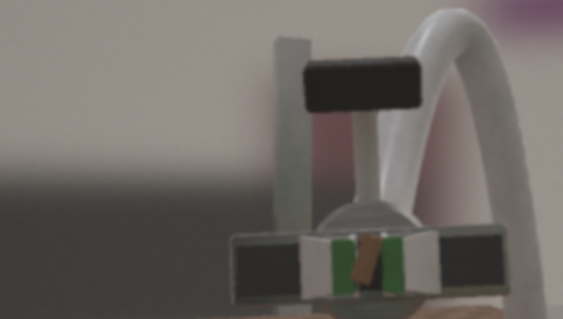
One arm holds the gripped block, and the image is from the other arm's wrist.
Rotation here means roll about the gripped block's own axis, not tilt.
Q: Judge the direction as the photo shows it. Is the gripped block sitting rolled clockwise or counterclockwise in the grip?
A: clockwise
